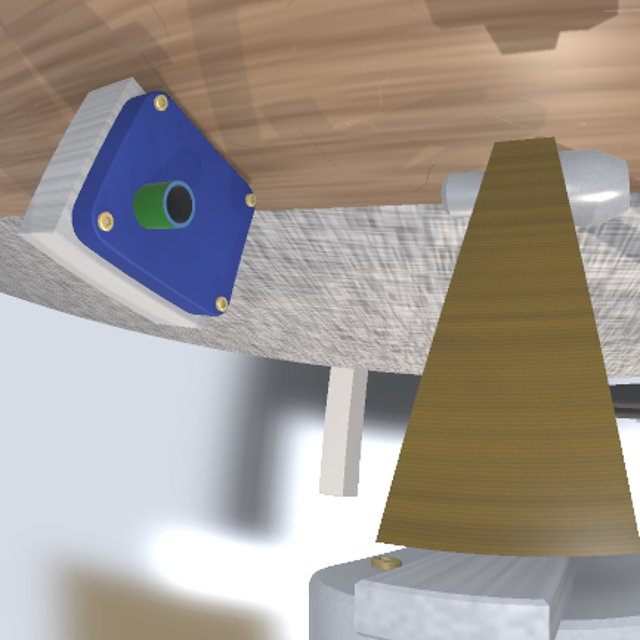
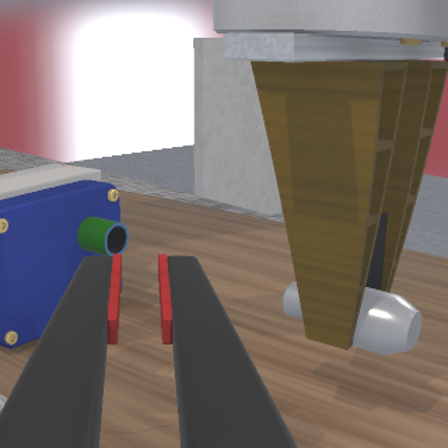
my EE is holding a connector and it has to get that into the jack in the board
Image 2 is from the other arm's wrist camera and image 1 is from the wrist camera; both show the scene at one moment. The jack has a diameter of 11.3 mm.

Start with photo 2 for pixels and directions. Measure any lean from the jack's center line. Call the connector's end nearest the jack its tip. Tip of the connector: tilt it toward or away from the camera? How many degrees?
Toward, 1.5°

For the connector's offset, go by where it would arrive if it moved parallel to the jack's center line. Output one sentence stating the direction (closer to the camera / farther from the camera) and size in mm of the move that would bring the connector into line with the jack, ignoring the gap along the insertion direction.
Move it 7.0 mm farther from the camera.

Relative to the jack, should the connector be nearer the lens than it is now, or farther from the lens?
Farther

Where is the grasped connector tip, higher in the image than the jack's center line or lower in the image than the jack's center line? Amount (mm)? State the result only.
Lower, 4.9 mm
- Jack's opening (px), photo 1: (179, 204)
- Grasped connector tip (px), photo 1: (445, 196)
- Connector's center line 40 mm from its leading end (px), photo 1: (613, 186)
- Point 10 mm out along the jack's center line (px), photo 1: (202, 202)
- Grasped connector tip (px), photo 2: (287, 297)
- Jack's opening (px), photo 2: (116, 239)
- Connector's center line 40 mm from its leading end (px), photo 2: (404, 328)
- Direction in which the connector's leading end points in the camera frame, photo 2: [-0.73, -0.20, 0.65]
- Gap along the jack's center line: 81.2 mm
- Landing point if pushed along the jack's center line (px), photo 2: (101, 249)
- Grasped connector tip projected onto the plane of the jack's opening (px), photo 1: (198, 213)

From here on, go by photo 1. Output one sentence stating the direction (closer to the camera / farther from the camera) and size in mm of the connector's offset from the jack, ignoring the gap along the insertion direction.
The connector is 8.0 mm farther from the camera.

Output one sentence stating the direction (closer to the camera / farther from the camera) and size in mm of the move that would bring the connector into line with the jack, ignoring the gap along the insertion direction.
Move it 8.0 mm closer to the camera.

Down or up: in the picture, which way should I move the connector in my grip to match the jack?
up
